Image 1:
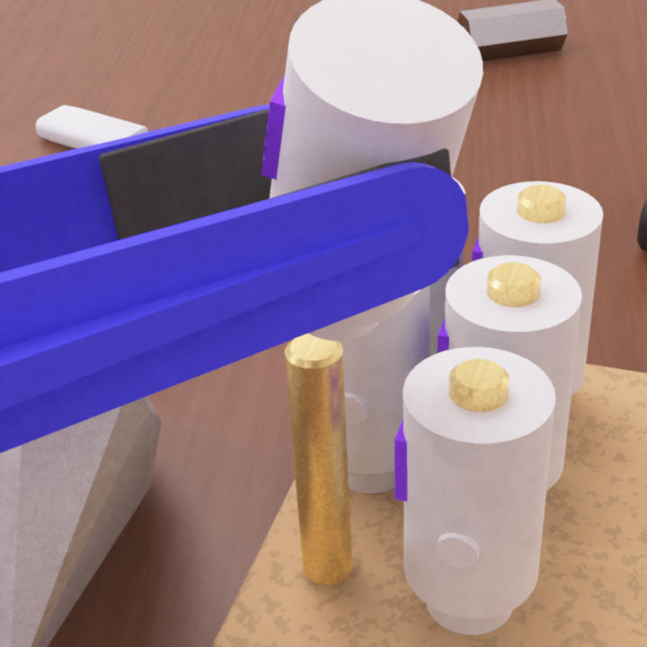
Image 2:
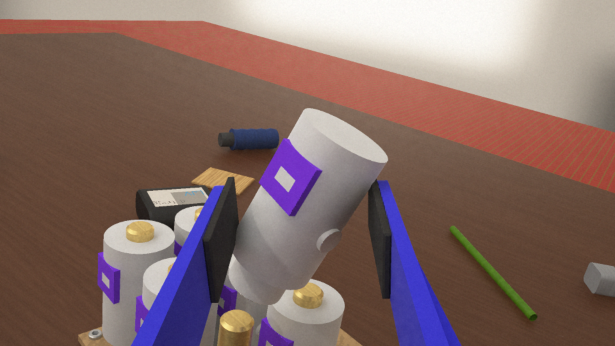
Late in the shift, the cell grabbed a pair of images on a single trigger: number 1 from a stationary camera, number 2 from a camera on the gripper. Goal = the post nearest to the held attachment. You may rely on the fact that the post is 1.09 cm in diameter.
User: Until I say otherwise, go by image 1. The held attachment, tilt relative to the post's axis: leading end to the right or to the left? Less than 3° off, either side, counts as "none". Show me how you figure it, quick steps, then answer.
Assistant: Leading end at (333, 300)
50 mm back along its center line: (378, 91)
If it were straight, that would be at (320, 34)
The difference has a component of 51.9 px to the right
At about 6.67 px/mm, that's 51.9 / 6.67 = 7.8 mm
Its top leans asin(7.8 / 50) = 9° that way, so its leading end points to the left
So: left

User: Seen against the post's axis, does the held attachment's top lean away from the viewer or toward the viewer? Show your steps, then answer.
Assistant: If it were straight, the held attachment would be seen about 55° from end-on
It's seen about 38° from end-on
Its top leans 55 - 38 = 17° toward the viewer, so its leading end points away from the viewer
So: toward

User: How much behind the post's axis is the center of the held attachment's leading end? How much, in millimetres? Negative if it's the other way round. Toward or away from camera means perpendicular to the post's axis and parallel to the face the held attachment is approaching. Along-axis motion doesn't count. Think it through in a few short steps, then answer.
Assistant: Image 1: leading end at (333, 300), post at (313, 346)
Image 2: leading end at (254, 284), post at (237, 318)
Let g be the gap along the axis, d the offset away from image 1's camera, and s the offset to the right in image 1
s ≈ 4.2 mm
In image 1 it looks 8.0 mm out along the axis: 0.8 g + 0.6 d - 0.01 s = 8.0
In image 2 it looks 3.9 mm across the axis (right is positive): -0.87 d + 0.49 s = 3.9
Solving: g = 11.6 mm, d = -2.1 mm
So: -2.1
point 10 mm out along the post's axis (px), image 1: (310, 302)
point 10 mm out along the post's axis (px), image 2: (241, 292)
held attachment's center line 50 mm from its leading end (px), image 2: (333, 154)
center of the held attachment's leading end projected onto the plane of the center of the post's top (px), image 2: (250, 314)
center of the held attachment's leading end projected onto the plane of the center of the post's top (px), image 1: (336, 351)

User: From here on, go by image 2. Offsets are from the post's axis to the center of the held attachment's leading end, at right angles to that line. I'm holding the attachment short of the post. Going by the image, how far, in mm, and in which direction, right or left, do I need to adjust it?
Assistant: 3.9 mm, left

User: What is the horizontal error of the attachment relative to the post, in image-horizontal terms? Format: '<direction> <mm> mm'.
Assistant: right 3.9 mm

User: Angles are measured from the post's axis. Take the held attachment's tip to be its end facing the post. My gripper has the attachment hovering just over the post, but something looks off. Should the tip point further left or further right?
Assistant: Further right.

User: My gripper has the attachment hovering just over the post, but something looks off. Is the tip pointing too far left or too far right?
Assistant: Too far left.
